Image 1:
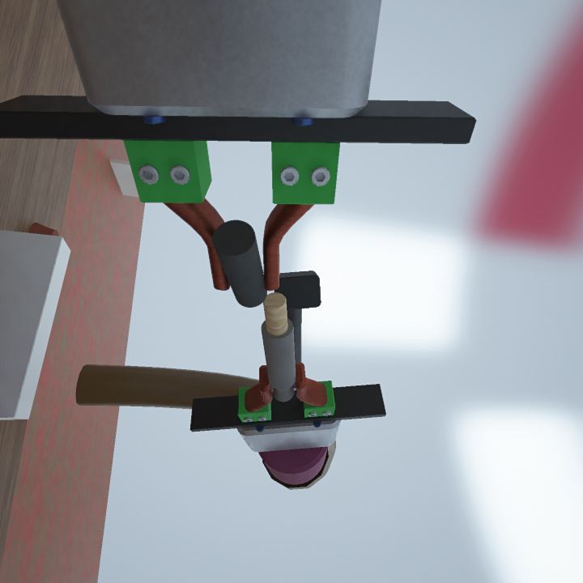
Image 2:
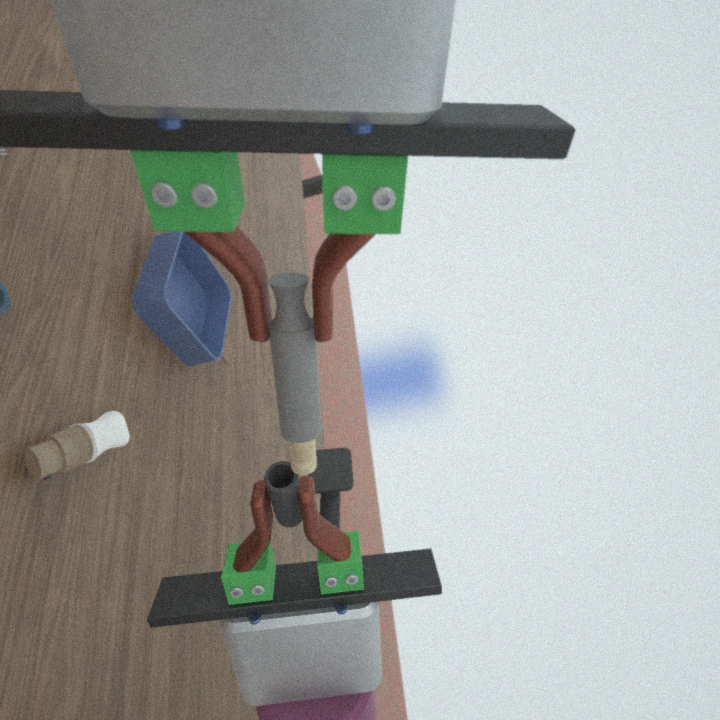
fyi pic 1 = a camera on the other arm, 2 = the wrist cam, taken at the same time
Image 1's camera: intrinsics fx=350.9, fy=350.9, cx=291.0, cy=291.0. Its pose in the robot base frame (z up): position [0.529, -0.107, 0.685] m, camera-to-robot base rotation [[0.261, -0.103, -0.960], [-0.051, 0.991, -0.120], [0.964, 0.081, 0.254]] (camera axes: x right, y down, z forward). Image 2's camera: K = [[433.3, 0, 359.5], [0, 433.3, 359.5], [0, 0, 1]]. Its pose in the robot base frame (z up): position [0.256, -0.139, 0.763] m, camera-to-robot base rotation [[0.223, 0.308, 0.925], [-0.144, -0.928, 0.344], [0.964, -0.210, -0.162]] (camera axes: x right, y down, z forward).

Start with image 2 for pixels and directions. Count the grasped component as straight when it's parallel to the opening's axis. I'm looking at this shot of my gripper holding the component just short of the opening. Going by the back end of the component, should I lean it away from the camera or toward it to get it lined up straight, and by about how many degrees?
Toward the camera, 19°
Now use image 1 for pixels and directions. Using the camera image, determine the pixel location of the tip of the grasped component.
(274, 300)
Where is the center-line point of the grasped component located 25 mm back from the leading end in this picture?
(278, 340)
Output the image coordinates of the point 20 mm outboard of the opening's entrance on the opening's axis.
(257, 313)
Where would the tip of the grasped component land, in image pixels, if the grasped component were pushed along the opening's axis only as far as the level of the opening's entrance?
(273, 295)
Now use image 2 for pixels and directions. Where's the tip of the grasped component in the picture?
(304, 466)
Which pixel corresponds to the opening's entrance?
(281, 476)
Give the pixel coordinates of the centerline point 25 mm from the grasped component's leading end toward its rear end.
(299, 408)
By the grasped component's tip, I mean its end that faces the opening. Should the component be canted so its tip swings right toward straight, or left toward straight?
Right
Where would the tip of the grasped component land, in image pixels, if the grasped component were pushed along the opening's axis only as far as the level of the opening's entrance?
(304, 471)
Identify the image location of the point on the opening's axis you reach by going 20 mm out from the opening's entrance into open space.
(274, 448)
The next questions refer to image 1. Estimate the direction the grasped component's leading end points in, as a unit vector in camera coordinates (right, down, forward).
[-0.03, -0.71, -0.70]
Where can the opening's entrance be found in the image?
(251, 293)
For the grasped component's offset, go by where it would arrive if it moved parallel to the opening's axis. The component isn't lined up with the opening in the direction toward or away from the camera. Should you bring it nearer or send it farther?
Farther
